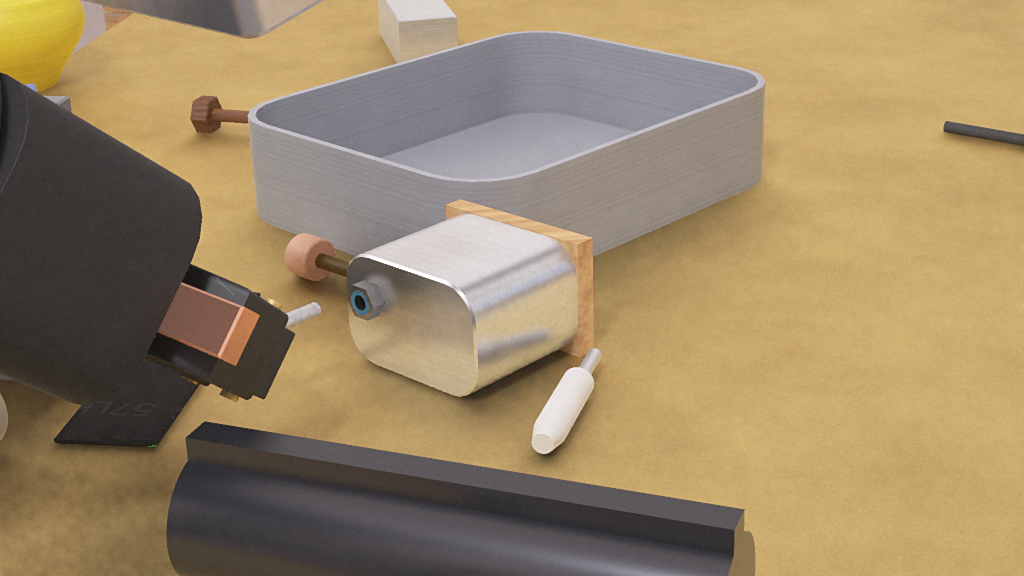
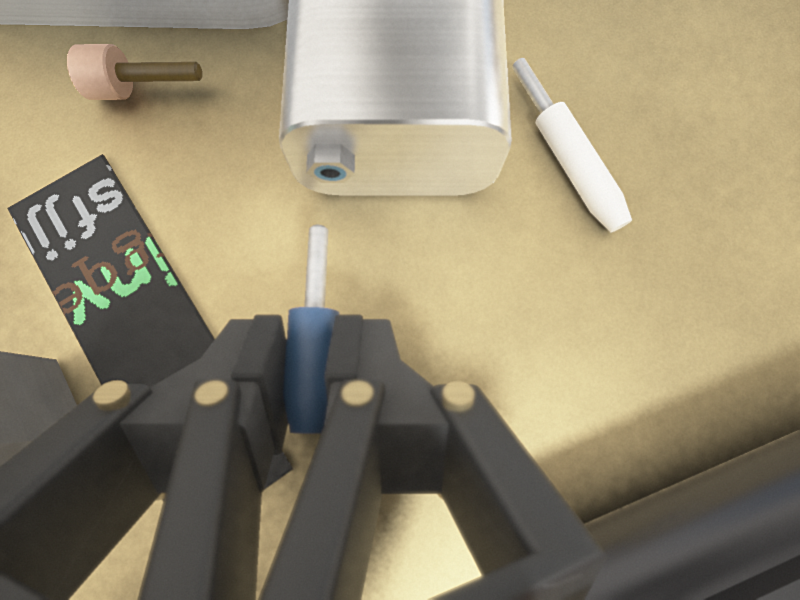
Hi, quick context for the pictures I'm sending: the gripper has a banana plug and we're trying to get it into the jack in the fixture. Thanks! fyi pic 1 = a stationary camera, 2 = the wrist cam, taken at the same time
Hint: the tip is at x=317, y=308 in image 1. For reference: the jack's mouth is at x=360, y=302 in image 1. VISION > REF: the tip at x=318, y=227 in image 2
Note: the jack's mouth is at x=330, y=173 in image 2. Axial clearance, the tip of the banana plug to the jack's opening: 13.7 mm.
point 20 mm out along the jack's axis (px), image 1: x=304, y=326
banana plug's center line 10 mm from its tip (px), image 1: x=289, y=320
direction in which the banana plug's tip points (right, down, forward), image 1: [0.68, -0.30, 0.67]
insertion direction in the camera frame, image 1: [0.68, -0.31, 0.67]
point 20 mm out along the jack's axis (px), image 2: x=326, y=260
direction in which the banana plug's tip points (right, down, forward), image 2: [0.01, -0.97, 0.24]
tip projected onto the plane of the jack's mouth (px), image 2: x=321, y=167
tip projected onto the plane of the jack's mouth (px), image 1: x=355, y=292
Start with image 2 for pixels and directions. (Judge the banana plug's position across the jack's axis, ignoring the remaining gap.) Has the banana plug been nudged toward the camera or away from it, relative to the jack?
Toward it
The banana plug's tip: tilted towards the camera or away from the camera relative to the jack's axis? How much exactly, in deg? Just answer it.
0°
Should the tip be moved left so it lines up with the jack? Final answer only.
no
